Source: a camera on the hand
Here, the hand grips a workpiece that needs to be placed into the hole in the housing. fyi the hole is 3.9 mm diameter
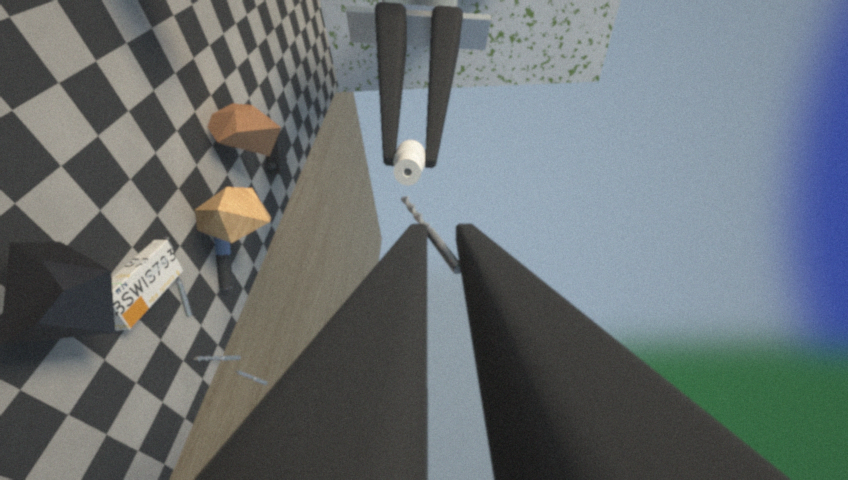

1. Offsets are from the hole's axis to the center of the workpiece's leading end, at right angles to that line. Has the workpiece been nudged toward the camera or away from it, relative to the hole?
Away from it
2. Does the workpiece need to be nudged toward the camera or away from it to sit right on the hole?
Toward it
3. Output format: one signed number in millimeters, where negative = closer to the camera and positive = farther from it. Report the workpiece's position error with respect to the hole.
3.5
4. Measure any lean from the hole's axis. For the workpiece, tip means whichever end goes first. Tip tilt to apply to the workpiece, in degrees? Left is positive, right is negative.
-19°
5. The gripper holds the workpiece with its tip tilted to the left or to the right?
The tip is tilted to the left.
